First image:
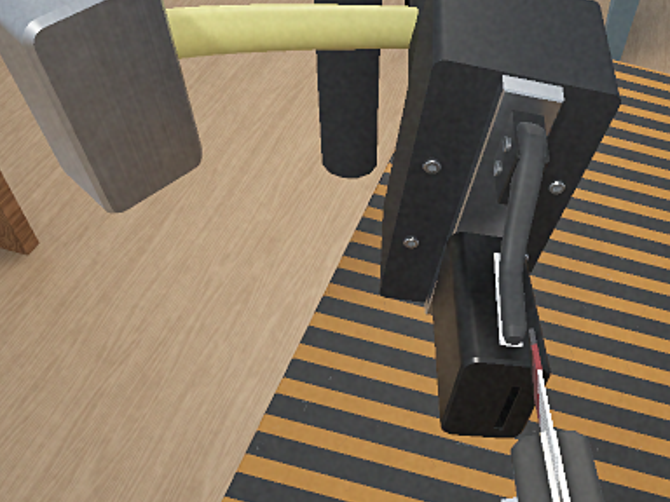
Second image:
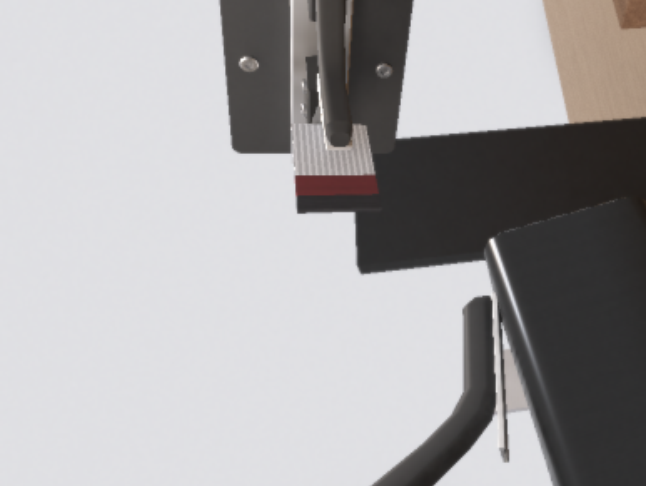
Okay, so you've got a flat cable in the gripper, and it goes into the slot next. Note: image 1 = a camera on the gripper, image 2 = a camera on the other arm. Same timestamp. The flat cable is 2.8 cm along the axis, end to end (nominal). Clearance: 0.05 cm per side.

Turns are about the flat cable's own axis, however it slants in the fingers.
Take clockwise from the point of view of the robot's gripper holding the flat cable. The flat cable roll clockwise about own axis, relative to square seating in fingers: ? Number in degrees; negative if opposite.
0
